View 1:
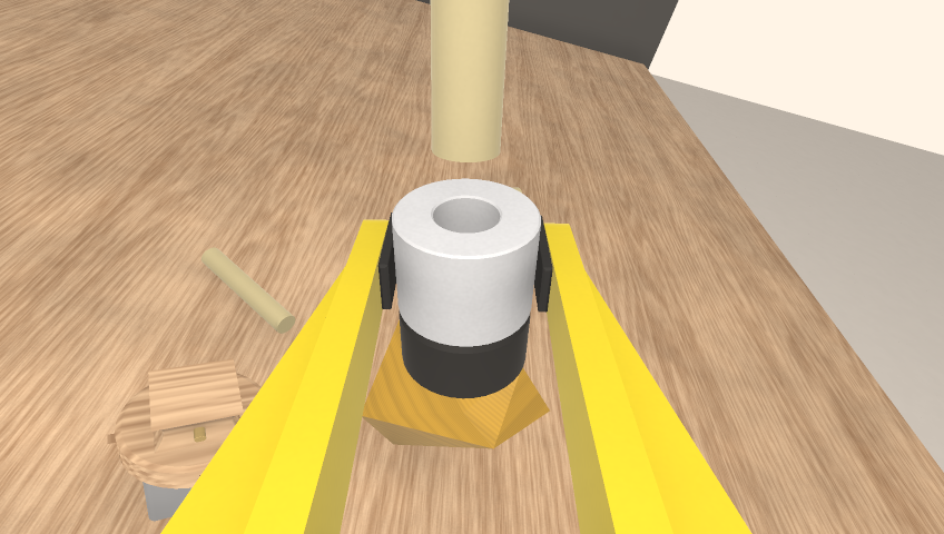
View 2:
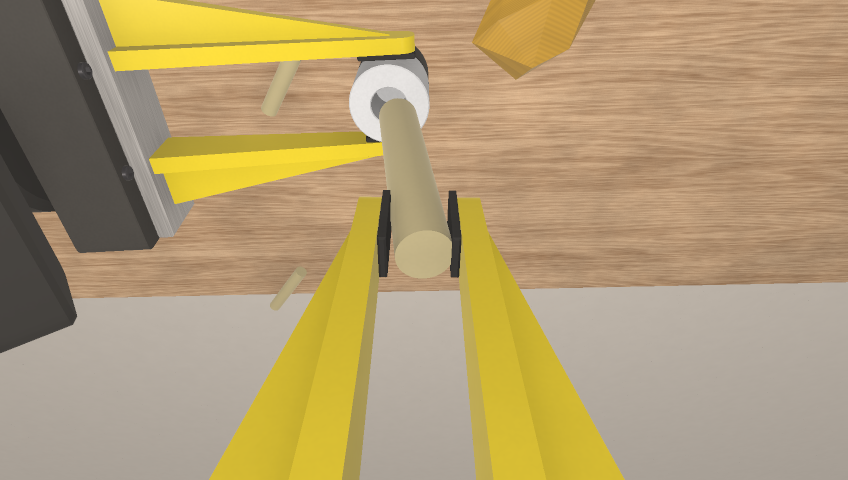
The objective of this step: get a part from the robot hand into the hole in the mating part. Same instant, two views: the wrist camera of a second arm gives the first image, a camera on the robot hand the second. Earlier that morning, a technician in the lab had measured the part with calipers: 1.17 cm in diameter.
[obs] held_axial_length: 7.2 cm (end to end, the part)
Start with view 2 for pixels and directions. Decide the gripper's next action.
Swing the part's tail end 6° left, pivoting on its tip. Shift the part 3.2 mm left and 0.9 mm farther from the camera. Then guide it straight in.

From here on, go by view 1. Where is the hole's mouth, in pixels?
(466, 213)

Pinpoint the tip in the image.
(466, 150)

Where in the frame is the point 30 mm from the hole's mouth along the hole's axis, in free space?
(469, 36)

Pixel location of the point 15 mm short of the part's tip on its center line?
(468, 58)

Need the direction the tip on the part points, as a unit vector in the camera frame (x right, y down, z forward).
[-0.03, 0.86, 0.52]

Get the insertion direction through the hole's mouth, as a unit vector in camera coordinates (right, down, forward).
[-0.02, 0.79, 0.61]

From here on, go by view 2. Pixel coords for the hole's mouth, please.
(389, 105)

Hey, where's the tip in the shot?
(398, 116)

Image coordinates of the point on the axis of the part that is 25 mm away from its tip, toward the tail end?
(404, 151)

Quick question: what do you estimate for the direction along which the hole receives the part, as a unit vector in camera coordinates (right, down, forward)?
[0.00, -0.58, 0.82]

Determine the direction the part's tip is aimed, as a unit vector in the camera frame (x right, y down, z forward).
[-0.12, -0.58, 0.81]

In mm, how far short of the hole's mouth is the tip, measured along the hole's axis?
10.5 mm

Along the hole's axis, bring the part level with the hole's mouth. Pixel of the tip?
(399, 104)

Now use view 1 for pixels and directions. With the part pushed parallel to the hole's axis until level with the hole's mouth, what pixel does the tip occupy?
(465, 203)

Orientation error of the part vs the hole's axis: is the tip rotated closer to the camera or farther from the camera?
closer

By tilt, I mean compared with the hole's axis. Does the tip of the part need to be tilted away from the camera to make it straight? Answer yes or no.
yes
